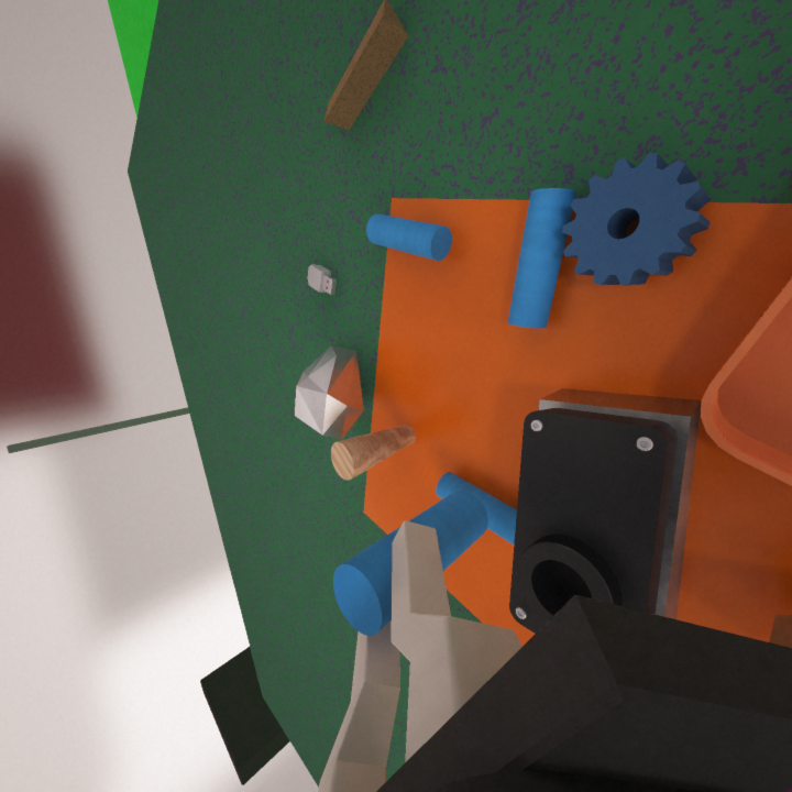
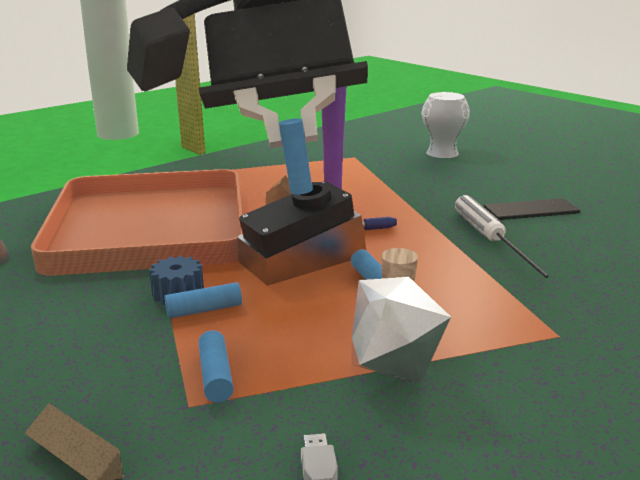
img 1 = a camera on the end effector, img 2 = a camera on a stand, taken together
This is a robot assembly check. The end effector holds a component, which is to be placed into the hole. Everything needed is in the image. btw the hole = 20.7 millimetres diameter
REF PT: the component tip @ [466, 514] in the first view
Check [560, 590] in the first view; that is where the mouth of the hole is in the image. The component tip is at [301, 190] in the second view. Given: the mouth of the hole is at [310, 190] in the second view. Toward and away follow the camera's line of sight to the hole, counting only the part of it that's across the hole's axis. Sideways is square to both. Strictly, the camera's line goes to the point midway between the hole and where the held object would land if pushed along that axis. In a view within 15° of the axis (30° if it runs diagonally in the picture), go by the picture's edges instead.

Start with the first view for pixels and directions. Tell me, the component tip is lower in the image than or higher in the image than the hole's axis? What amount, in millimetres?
higher, 36.3 mm
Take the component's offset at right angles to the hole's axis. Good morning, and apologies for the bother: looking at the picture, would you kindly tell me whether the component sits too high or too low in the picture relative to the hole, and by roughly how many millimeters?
Too high, by 36.3 mm
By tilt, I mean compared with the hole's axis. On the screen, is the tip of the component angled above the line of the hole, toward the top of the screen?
Yes
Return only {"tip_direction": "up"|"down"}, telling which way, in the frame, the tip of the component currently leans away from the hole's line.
{"tip_direction": "up"}
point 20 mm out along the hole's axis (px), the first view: [534, 618]
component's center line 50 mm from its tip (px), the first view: [368, 589]
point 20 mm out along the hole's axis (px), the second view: [306, 168]
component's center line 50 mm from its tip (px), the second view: [291, 127]
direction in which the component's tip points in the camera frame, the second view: [0.14, 0.91, 0.38]
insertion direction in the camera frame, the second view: [0.15, 0.85, 0.50]
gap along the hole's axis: 18.3 mm
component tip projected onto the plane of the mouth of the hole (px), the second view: [305, 211]
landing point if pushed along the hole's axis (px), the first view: [493, 501]
